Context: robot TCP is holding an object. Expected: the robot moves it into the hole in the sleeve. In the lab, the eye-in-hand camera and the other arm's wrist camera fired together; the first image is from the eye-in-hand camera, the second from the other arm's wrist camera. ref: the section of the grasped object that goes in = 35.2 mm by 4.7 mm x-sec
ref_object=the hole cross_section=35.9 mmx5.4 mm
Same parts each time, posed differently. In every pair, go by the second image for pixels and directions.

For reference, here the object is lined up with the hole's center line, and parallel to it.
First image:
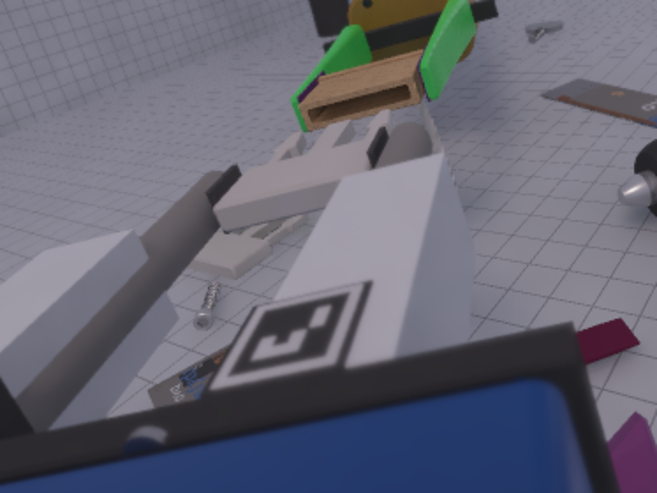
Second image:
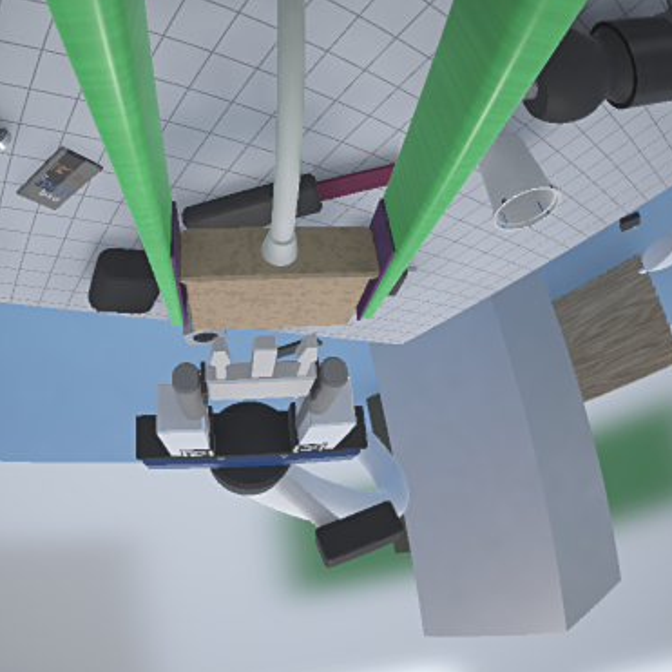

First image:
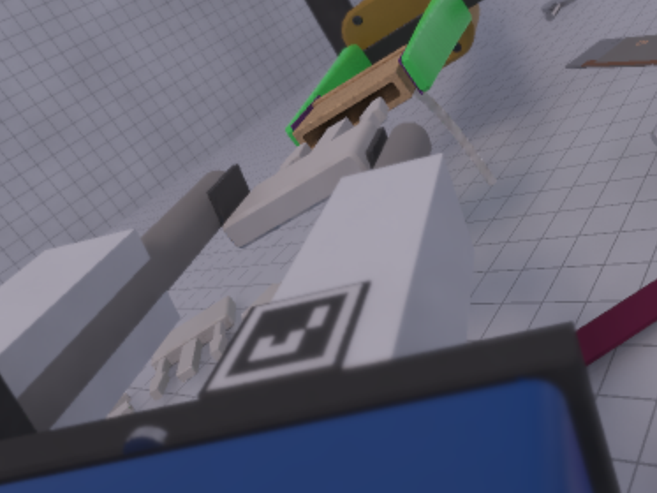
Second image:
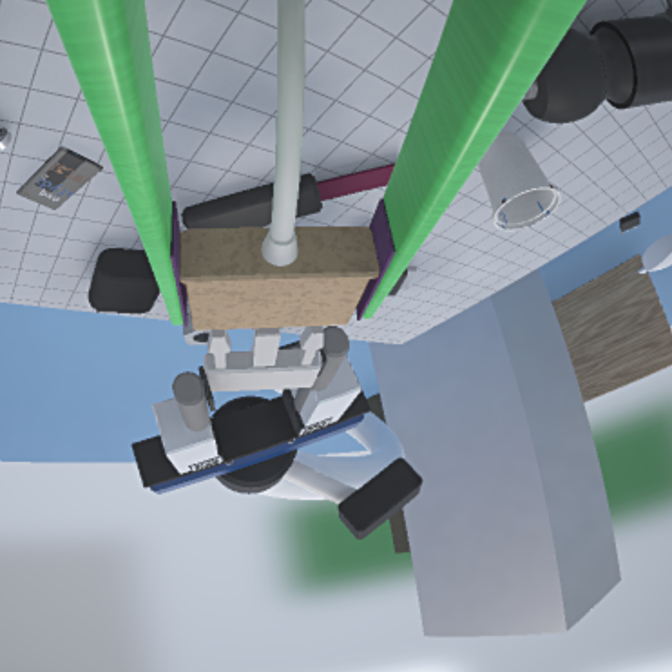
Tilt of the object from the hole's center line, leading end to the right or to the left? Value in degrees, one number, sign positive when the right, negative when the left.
-0.2

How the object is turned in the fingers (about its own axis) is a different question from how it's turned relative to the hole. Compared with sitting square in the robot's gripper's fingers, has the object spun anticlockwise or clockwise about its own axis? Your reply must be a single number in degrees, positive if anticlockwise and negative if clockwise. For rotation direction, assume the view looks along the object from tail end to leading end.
16.3

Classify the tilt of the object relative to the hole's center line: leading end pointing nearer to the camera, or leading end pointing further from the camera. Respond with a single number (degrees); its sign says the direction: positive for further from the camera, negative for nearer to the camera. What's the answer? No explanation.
-0.1

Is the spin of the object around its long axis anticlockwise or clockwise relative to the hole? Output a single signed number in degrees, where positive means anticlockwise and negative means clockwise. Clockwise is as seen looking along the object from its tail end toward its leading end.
0.0
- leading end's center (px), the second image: (267, 327)
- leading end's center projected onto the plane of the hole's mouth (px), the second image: (270, 310)
